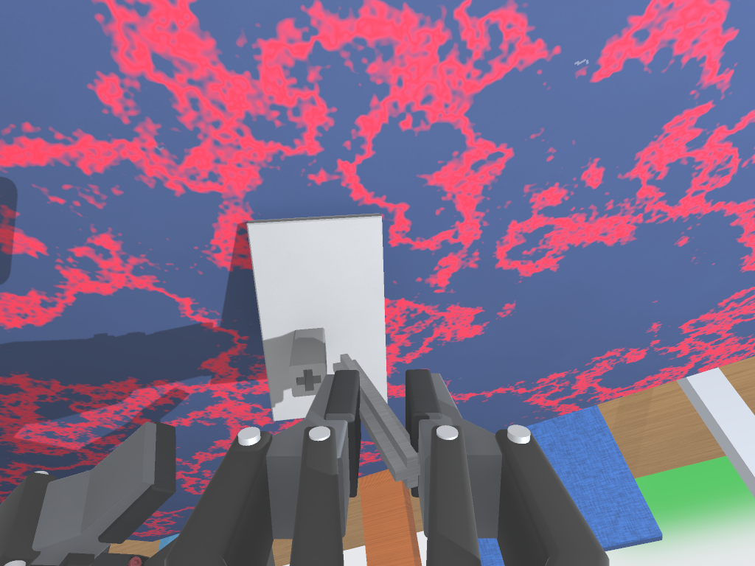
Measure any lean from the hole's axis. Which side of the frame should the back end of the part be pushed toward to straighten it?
Left

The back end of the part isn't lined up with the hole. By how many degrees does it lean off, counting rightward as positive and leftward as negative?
+12°

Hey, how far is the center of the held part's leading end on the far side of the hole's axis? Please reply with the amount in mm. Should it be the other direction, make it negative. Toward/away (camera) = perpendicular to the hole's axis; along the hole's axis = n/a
-7

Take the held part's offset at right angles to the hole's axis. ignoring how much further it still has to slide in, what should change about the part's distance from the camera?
make it farther

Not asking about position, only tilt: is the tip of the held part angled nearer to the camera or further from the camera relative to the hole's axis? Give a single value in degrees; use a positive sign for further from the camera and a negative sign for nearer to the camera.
4

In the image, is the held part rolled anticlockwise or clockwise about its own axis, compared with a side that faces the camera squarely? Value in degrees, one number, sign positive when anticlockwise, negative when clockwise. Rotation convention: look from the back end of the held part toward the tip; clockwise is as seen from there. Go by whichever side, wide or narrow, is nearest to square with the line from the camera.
-26

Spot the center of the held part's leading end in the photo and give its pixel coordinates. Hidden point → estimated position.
(344, 364)

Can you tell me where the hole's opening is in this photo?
(308, 380)

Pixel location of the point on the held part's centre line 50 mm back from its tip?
(396, 446)

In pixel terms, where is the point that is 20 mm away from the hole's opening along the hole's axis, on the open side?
(307, 413)

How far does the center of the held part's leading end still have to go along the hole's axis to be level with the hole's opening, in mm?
3 mm

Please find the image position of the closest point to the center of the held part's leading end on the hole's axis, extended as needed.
(308, 384)

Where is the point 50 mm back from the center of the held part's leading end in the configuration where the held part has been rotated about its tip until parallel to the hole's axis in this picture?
(355, 465)

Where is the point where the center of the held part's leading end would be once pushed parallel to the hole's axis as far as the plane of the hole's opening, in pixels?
(343, 361)
